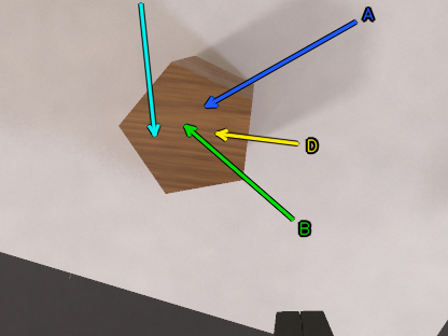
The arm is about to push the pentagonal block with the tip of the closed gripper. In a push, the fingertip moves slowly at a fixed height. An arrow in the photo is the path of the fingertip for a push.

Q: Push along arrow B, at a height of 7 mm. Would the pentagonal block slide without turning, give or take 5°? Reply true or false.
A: false
